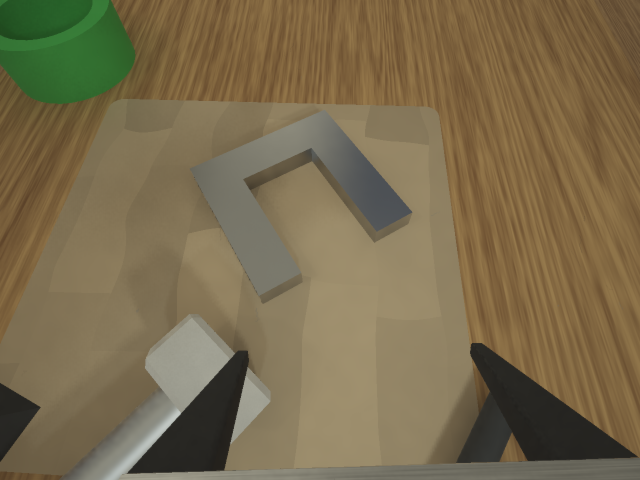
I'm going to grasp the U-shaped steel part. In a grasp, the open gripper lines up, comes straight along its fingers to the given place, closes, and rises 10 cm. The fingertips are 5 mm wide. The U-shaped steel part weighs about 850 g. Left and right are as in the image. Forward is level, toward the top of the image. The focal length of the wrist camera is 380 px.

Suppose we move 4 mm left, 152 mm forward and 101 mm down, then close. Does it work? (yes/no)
no

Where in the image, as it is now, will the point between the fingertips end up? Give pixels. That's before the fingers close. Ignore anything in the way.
(332, 165)

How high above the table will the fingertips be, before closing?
9 mm

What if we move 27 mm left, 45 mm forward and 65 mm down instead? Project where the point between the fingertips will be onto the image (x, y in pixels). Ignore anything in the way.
(289, 288)
